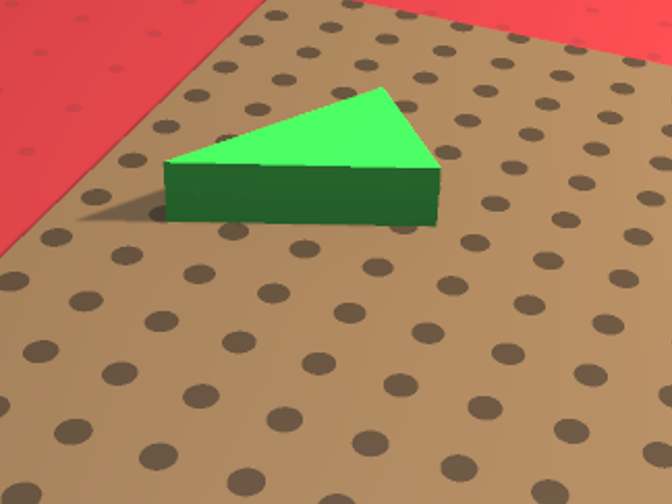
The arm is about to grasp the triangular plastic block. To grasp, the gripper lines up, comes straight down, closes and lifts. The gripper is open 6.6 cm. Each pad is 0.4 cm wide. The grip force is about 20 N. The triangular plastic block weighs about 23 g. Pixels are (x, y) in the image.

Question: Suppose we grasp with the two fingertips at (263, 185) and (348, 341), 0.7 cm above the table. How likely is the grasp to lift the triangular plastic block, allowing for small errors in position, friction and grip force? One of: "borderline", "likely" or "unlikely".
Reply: unlikely
